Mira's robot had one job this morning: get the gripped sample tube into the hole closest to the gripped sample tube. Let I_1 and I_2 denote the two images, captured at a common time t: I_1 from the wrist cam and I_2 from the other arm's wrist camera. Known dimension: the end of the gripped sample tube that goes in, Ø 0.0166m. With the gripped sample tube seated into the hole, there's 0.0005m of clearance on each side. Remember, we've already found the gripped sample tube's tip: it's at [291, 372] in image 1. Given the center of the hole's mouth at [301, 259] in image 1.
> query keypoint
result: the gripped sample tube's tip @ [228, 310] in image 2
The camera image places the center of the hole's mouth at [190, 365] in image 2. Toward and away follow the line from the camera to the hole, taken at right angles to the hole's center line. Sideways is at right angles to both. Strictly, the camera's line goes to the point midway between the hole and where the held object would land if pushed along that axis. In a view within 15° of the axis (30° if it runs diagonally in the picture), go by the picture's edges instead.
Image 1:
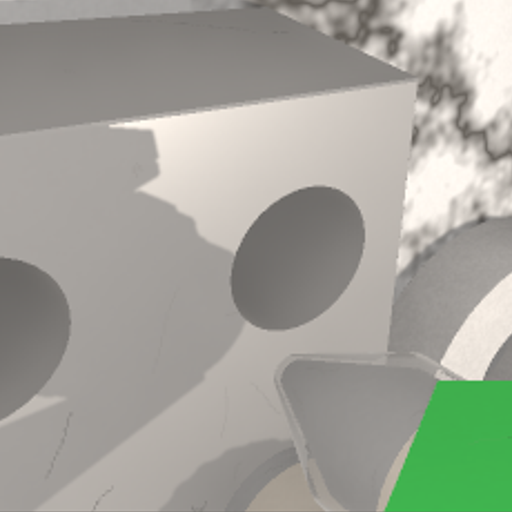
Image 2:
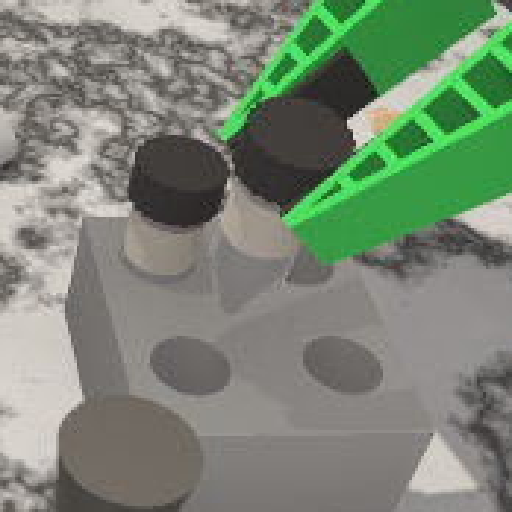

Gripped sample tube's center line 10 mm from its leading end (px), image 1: [349, 413]
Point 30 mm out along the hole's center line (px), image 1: [483, 387]
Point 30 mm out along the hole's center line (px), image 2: [223, 261]
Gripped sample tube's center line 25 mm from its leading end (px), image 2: [261, 228]
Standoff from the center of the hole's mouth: 10.2 mm
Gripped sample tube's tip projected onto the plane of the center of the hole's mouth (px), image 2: [217, 344]
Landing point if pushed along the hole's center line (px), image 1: [238, 328]
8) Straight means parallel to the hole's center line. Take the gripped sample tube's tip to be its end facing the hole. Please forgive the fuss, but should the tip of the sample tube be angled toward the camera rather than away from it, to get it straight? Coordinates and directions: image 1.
Yes
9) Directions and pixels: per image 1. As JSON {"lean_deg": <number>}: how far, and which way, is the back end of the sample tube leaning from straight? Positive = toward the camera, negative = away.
{"lean_deg": 4}
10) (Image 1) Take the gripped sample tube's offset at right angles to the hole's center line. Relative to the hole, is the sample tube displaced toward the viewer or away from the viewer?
Toward the viewer
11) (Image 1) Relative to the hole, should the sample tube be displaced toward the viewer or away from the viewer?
Away from the viewer
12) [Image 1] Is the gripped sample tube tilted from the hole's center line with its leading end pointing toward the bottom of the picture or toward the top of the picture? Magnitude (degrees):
3° down
